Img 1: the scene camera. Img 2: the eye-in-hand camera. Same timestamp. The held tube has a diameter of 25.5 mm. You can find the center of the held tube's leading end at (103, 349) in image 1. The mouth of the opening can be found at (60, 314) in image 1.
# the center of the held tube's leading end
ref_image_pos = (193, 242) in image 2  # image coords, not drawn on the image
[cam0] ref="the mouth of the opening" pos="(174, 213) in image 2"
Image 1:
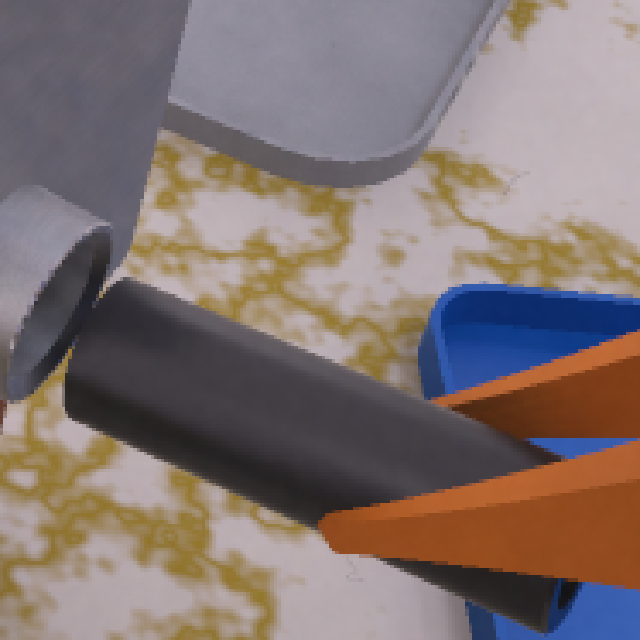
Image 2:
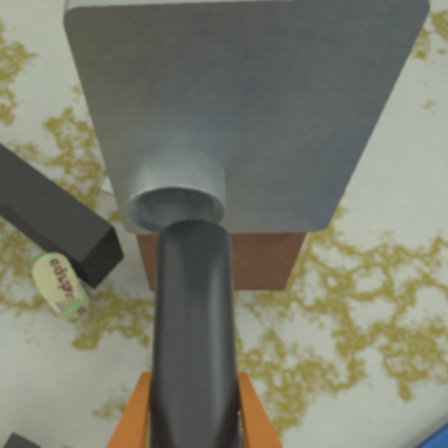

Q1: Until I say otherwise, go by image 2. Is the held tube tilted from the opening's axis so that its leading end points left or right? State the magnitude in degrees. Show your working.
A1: Leading end at (193, 242)
50 mm back along its center line: (194, 383)
If it were straight, that would be at (194, 389)
The difference has a component of 0.5 px left
At about 3.35 px/mm, that's 0.5 / 3.35 = 0.1 mm
Its rear end leans asin(0.1 / 50) = 0° that way
So: 0°
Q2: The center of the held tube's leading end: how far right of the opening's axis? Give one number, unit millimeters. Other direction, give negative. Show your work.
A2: Leading end at (193, 242), opening at (174, 213)
Gap along the axis ≈ 6.2 mm
Pushed straight in, it lands at (193, 226)
Its miss has a component of 18.9 px right
Scale that way ≈ 2.98 px/mm
Offset = 18.9 / 2.98 = 6.3 mm
So: 6.3
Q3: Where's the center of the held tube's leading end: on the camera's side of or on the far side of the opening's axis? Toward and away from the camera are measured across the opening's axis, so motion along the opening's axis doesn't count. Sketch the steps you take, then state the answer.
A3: Image 2: leading end at (193, 242), opening at (174, 213)
Image 1: leading end at (103, 349), opening at (60, 314)
Let g be the gap along the axis, d the offset away from image 2's camera, and s the offset to the right in image 2
s ≈ 6.3 mm
In image 2 it looks 9.6 mm out along the axis: 0.87 g + 0.49 d - 0.01 s = 9.6
In image 1 it looks 1.6 mm across the axis (down is positive): 0.7 d - 0.72 s = 1.6
Solving: g = 6.2 mm, d = 8.8 mm
So: Far side
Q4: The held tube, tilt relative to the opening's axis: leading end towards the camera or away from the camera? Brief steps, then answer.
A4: If it were straight, the held tube would be seen about 64° from end-on
It's seen about 55° from end-on
Its rear end leans 64 - 55 = 9° towards the camera, so its leading end points away from the camera
So: Away
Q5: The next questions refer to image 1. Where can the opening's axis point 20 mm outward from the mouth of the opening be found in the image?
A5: (167, 374)
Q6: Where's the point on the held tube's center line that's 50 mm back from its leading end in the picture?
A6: (385, 472)
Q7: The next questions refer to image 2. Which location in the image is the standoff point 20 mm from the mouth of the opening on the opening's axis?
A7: (174, 269)
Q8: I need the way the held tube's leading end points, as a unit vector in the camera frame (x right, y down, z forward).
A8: [0.01, -0.87, 0.49]
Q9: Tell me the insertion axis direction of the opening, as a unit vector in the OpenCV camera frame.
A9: [0.01, -0.93, 0.36]
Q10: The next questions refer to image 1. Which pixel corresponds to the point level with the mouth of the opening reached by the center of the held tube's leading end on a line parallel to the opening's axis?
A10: (71, 331)
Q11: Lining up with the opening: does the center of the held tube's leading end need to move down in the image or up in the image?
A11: Up
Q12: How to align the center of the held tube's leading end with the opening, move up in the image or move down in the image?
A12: Up
